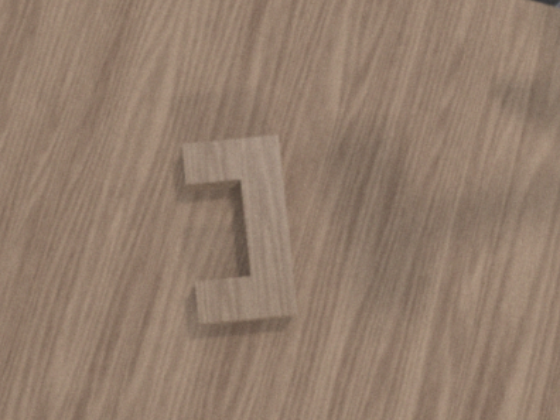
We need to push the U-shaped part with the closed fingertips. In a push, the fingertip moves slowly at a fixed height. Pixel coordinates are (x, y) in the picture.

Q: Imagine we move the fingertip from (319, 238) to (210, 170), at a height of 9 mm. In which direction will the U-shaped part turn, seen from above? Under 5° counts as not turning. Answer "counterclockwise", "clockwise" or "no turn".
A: counterclockwise
